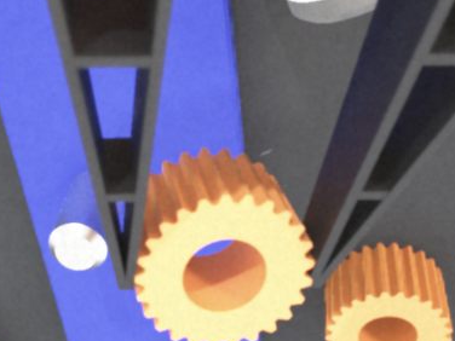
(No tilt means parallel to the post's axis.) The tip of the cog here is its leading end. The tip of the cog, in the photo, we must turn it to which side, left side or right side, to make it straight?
right
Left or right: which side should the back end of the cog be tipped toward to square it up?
Left
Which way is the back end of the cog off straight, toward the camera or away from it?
Toward the camera, by 11.7°.
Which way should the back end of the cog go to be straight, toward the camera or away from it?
Away from the camera, by 11.7°.
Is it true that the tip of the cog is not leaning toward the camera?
Yes
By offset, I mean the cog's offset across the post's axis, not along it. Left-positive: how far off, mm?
-23.7 mm
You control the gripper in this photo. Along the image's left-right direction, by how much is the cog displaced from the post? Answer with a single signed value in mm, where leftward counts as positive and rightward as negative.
-23.7 mm
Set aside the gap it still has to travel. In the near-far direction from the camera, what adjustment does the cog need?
Move it farther from the camera.
